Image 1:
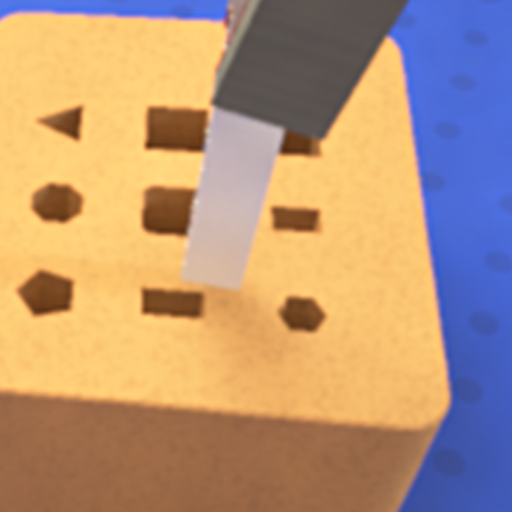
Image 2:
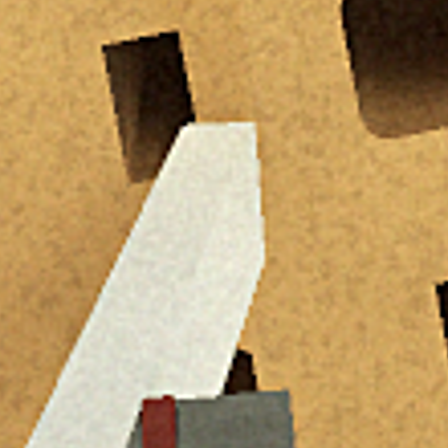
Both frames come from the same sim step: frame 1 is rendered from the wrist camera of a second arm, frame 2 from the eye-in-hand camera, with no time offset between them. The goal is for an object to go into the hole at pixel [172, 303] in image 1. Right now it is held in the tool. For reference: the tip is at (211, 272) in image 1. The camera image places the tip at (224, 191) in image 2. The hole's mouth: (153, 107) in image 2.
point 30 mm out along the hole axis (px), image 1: (189, 189)
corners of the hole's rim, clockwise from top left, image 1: (141, 287), (204, 292), (203, 319), (140, 314)
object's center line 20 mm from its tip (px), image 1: (226, 207)
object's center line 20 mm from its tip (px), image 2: (188, 279)
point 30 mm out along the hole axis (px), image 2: (140, 215)
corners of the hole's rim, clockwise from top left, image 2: (101, 45), (178, 29), (205, 169), (128, 185)
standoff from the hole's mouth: 4 mm
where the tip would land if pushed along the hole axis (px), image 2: (224, 177)
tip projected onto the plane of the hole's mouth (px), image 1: (209, 286)
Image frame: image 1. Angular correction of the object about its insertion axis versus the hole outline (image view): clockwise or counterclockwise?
counterclockwise
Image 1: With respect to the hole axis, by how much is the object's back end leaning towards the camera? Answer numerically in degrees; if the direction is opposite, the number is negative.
7
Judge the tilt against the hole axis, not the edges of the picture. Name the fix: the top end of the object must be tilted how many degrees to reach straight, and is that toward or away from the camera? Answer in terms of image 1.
7 degrees away from the camera
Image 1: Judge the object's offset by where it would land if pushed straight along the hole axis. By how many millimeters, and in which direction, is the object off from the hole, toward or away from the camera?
5 mm away from the camera
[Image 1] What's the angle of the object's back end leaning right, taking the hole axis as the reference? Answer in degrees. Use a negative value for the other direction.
1
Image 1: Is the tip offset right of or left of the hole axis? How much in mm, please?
6 mm right
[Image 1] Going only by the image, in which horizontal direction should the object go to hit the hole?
Leftward
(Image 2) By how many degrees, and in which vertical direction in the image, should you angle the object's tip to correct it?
2° down
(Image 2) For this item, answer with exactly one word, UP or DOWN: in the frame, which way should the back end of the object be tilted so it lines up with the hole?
UP
